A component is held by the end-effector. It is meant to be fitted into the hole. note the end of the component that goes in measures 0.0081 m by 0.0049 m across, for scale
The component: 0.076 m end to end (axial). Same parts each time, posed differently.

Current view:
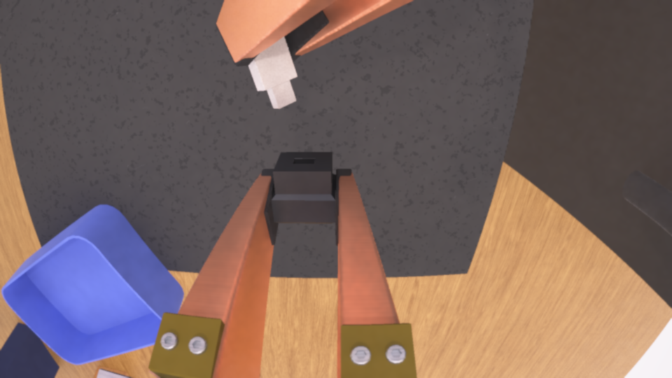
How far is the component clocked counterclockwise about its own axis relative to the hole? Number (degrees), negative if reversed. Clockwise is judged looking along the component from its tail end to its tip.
39
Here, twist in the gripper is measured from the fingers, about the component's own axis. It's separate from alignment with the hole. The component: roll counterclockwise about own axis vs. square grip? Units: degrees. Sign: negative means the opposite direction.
-19
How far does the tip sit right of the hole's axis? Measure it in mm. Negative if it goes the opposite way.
-6.3

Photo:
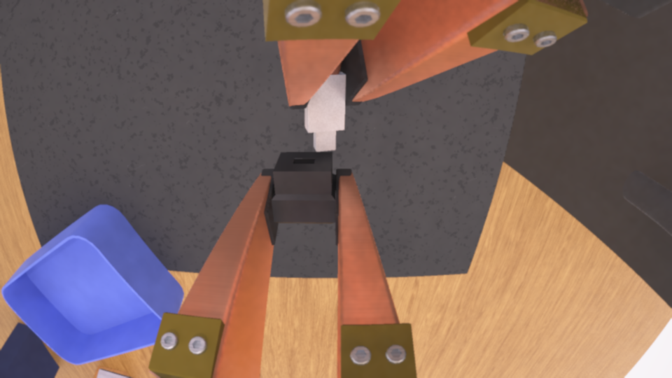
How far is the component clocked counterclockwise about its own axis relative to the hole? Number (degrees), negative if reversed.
16
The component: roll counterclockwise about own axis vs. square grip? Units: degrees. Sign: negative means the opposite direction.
0
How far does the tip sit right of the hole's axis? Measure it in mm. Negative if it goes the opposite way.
8.4

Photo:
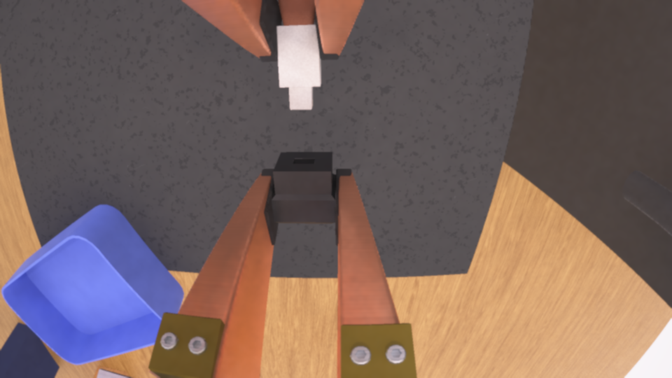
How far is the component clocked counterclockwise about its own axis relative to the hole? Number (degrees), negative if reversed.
0
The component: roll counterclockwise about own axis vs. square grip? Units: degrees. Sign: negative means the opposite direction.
0
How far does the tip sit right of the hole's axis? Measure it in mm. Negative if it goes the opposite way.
0.0

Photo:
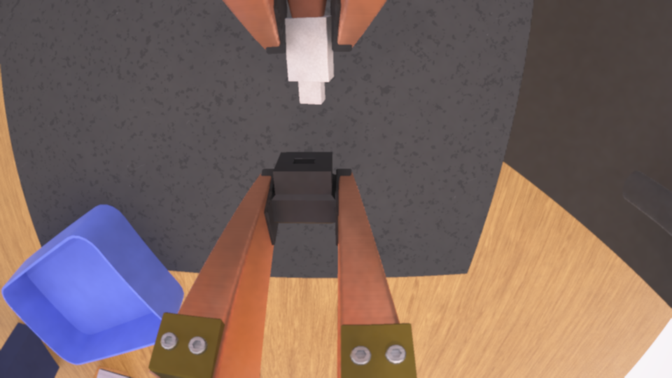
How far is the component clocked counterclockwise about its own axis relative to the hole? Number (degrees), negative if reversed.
-13
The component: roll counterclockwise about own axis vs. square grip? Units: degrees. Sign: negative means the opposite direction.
-18
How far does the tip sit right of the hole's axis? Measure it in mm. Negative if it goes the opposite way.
4.1

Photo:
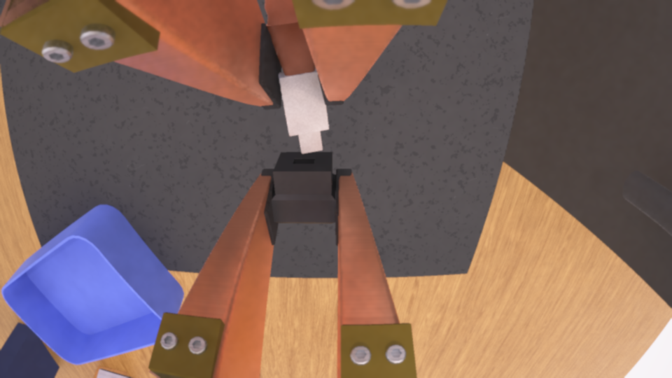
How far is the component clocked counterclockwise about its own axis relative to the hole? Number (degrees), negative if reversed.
11
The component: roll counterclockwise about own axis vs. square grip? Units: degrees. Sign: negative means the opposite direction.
11
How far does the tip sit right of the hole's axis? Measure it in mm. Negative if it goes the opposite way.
3.1

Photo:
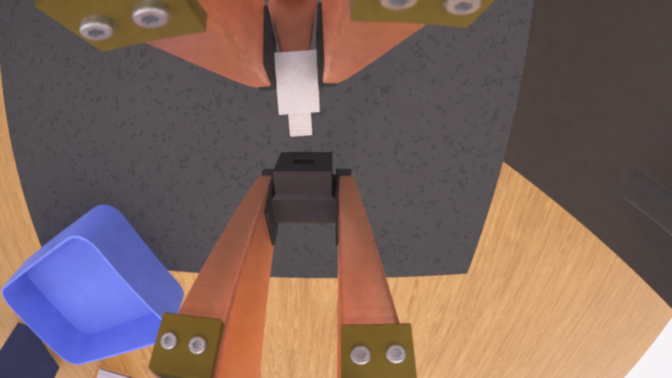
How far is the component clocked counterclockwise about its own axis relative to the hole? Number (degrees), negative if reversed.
6
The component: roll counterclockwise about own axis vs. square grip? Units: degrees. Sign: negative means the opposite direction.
0
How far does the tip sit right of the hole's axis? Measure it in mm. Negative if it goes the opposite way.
-0.6

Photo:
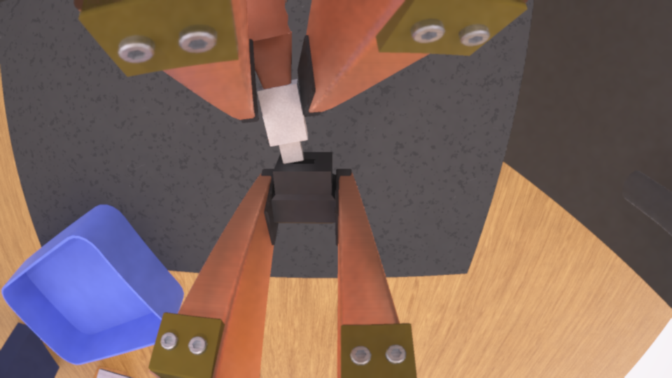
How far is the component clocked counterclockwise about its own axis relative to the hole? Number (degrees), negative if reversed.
5
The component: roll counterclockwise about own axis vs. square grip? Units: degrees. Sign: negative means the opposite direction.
-9
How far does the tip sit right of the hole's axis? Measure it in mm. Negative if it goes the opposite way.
-4.2
